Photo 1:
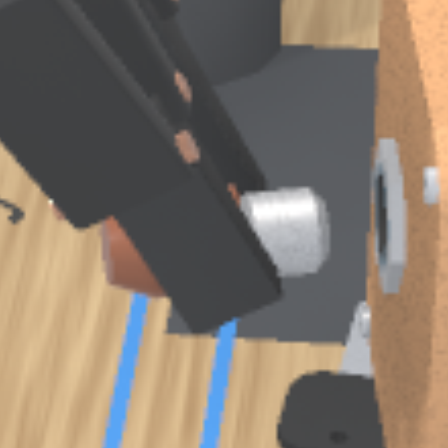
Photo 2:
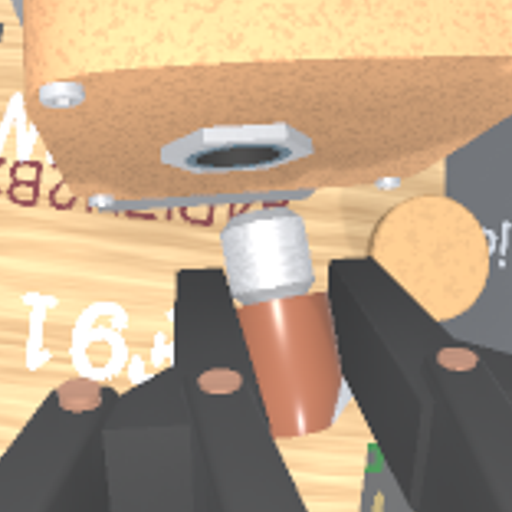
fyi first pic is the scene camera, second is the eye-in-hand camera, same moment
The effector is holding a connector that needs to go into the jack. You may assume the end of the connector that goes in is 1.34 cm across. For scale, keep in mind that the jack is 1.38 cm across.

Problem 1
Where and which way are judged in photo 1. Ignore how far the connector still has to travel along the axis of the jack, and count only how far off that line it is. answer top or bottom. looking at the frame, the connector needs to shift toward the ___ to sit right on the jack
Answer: top
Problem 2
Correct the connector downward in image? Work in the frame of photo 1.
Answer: No
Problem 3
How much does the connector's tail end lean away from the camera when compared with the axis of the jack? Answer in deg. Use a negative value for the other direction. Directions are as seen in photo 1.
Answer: -5
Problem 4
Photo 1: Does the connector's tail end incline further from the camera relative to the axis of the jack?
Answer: no
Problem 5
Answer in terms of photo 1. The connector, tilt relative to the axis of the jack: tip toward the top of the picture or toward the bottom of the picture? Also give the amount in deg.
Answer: 3° up
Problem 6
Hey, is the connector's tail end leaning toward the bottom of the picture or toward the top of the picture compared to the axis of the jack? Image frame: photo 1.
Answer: down
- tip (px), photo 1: (323, 228)
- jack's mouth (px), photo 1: (381, 216)
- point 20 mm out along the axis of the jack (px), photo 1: (255, 222)
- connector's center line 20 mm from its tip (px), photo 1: (198, 241)
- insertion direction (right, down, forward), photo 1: [1.00, -0.05, -0.03]
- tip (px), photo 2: (259, 214)
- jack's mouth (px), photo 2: (238, 157)
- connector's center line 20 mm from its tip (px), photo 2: (282, 339)
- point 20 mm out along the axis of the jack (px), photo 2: (248, 281)
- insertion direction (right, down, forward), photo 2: [-0.06, -0.99, 0.12]
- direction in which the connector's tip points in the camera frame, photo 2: [-0.17, -0.98, 0.14]
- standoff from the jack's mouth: 9.4 mm
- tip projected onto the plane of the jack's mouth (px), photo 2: (253, 156)
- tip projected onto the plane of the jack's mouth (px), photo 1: (383, 225)
